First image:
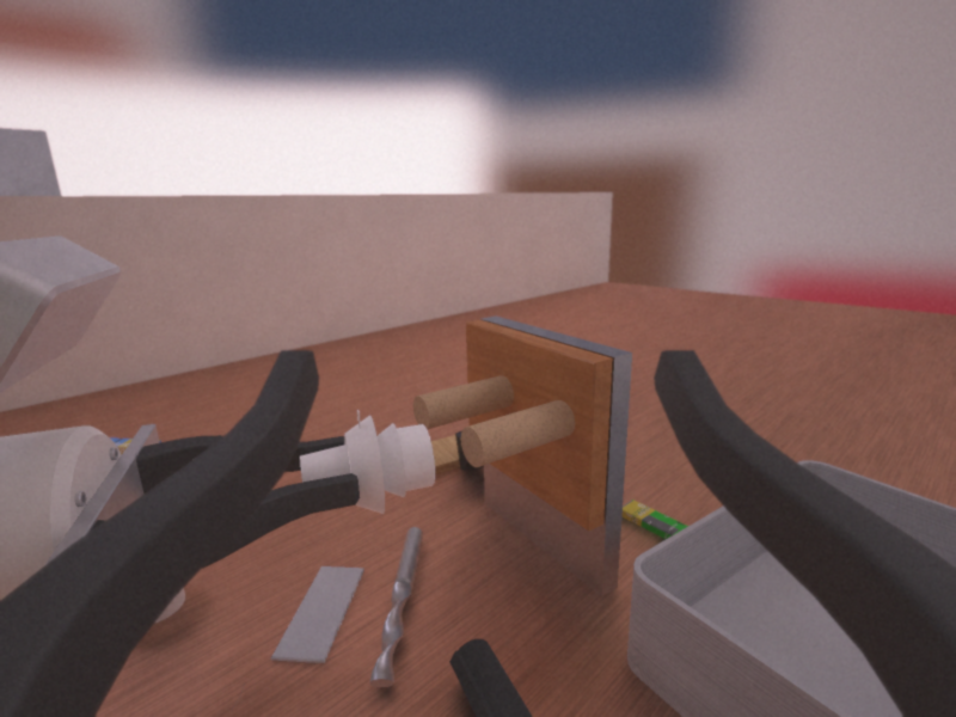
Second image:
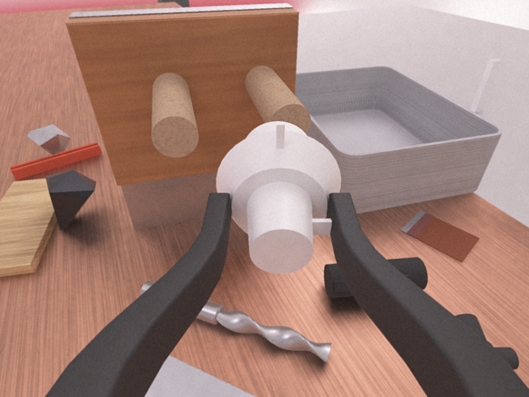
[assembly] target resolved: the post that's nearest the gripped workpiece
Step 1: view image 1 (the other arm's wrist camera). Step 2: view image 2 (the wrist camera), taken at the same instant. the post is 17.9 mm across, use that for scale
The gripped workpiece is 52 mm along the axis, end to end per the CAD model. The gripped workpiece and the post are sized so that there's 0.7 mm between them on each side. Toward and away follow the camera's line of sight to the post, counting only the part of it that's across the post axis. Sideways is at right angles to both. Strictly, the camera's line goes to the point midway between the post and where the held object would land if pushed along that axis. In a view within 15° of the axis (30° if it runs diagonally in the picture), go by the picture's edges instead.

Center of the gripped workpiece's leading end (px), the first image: (427, 454)
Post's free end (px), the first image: (471, 447)
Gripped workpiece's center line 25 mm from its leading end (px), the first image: (369, 465)
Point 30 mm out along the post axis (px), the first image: (409, 467)
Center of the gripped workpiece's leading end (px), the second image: (277, 153)
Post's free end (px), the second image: (290, 124)
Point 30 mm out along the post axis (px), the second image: (316, 160)
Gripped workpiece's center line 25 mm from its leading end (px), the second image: (278, 192)
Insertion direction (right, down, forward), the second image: [-0.25, -0.59, 0.77]
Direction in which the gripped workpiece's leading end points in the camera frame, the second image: [0.00, -0.60, 0.80]
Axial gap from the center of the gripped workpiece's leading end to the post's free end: 16 mm
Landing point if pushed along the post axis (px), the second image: (266, 134)
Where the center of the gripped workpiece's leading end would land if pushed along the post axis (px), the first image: (459, 444)

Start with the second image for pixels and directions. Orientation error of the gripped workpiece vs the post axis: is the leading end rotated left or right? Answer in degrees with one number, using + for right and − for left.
12

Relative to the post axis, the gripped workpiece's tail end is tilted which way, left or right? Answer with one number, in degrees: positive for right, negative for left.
-12

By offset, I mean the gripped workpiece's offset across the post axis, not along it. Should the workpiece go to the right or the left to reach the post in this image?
The right

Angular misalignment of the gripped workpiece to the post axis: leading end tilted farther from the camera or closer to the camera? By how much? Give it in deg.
7° farther

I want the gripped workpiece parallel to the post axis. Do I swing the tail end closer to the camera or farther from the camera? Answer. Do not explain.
Farther
